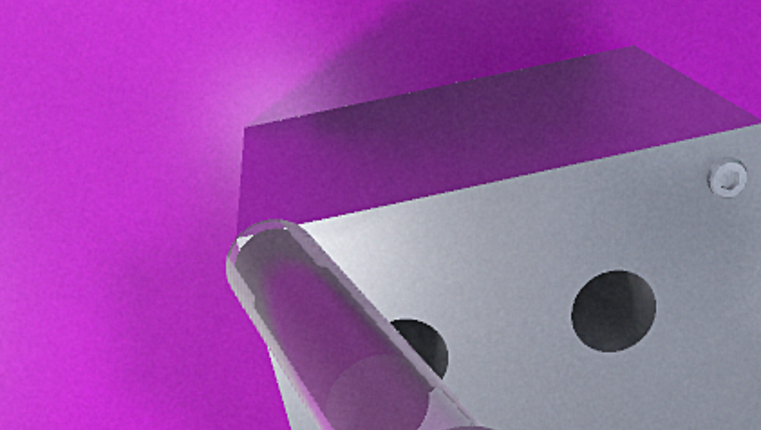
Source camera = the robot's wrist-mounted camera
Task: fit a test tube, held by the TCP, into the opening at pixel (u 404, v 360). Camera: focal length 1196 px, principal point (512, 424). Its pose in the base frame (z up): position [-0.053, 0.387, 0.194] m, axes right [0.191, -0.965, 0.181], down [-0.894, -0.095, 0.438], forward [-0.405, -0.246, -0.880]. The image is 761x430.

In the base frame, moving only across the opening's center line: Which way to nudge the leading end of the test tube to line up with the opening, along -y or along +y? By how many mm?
17.7 mm -y
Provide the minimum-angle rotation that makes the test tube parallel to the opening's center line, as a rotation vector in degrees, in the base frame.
[-12, -2, 0]
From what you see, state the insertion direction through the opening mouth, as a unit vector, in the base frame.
[0.00, 0.00, -1.00]
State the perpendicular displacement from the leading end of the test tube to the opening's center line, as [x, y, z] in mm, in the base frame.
[-13.8, -17.7, 0.0]
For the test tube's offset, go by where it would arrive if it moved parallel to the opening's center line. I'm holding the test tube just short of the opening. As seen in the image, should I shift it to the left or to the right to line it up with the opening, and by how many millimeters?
To the right, 13.2 mm
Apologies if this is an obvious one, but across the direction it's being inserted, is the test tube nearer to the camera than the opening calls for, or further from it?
nearer
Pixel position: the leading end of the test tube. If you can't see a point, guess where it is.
(272, 263)
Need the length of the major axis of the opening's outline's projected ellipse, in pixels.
89
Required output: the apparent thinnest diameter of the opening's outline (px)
81
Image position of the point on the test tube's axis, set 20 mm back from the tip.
(320, 327)
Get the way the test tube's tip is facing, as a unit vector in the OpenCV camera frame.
[-0.39, -0.41, 0.82]
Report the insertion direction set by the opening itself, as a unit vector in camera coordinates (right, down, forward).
[-0.18, -0.44, 0.88]
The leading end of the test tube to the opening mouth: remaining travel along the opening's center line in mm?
10.6 mm
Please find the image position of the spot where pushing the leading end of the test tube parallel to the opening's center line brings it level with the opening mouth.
(271, 234)
